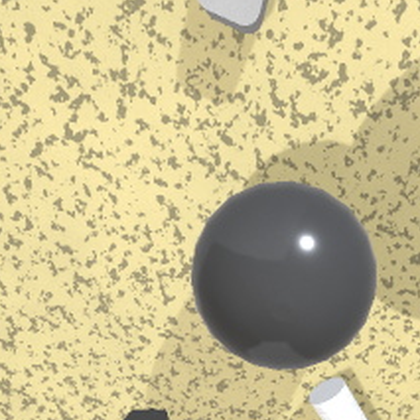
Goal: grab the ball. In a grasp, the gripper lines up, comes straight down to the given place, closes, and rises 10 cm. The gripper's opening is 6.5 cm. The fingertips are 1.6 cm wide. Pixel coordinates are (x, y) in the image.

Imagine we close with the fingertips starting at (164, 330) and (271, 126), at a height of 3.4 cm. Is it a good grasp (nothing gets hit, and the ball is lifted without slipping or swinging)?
No.
